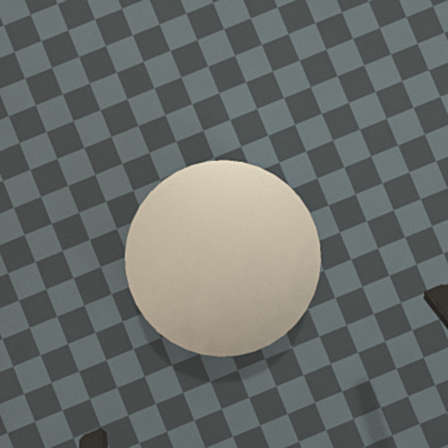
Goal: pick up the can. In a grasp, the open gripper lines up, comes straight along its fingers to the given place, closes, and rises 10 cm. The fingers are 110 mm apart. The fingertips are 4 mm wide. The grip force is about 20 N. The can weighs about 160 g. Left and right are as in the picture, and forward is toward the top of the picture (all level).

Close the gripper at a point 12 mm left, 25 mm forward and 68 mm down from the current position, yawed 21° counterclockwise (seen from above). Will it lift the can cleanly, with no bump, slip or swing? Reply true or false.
true
